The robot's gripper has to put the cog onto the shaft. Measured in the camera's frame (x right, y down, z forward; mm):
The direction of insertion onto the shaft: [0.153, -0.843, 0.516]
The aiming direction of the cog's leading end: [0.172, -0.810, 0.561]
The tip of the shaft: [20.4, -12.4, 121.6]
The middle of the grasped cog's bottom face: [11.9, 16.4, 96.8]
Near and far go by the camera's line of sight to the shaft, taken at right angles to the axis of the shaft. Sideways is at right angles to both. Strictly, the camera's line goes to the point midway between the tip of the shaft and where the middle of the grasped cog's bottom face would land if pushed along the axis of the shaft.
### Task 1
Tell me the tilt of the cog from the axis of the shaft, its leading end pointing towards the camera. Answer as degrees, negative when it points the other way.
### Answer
-3

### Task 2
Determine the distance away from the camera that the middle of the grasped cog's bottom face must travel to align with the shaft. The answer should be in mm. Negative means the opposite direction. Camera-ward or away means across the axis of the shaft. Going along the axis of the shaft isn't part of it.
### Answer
+6.2

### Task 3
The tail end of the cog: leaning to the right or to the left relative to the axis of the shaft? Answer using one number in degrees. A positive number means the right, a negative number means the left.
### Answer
-1
